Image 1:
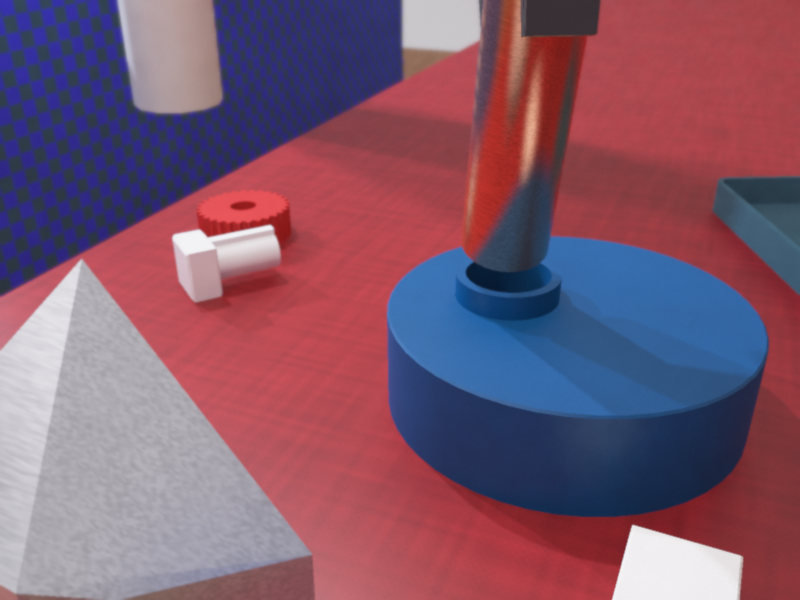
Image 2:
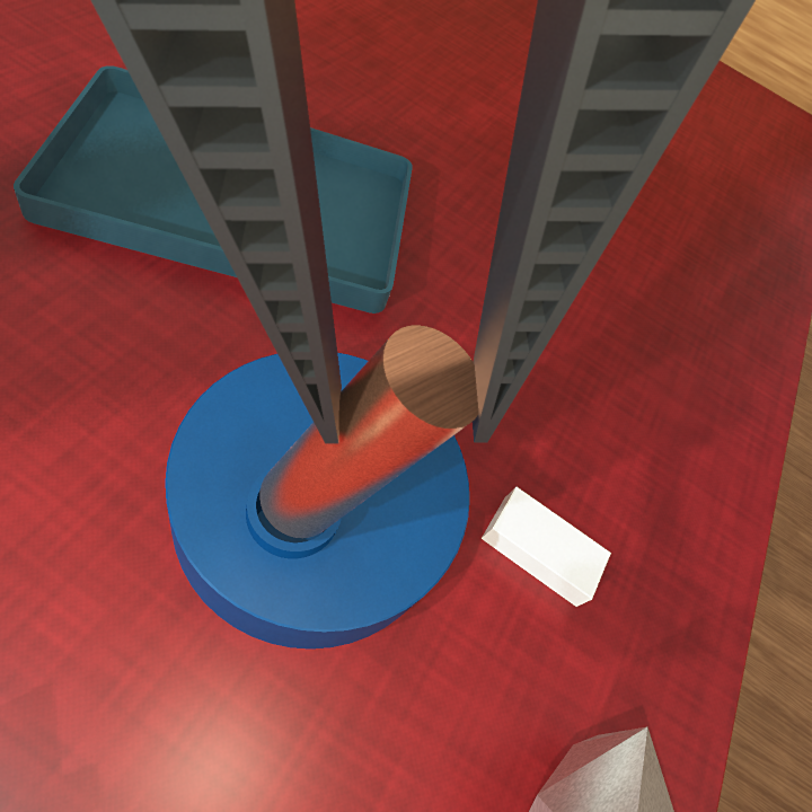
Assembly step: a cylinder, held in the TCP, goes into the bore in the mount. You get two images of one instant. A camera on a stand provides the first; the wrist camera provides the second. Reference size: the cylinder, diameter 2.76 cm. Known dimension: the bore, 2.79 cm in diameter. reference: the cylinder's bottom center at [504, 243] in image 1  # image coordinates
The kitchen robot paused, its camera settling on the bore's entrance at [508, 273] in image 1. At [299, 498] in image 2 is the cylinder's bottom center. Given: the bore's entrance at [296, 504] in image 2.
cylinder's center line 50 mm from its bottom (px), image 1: [524, 101]
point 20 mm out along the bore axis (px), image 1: [512, 215]
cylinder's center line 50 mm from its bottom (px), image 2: [365, 438]
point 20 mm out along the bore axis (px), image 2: [303, 482]
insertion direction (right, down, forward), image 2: [-0.27, 0.51, 0.82]
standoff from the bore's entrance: 11 mm
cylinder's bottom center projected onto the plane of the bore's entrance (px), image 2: [295, 509]
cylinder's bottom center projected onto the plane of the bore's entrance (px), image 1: [502, 273]
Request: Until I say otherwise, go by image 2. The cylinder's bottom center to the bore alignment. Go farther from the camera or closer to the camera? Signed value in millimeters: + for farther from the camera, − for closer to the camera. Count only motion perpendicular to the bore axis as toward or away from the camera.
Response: 2
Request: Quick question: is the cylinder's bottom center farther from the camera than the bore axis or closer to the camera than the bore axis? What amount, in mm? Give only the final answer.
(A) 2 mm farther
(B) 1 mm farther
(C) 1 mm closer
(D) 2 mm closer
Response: D
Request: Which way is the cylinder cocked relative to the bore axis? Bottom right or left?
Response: left
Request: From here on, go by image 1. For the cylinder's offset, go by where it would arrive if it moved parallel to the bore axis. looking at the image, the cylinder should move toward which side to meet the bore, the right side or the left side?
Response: the right side
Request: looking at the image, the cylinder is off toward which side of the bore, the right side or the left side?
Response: the left side
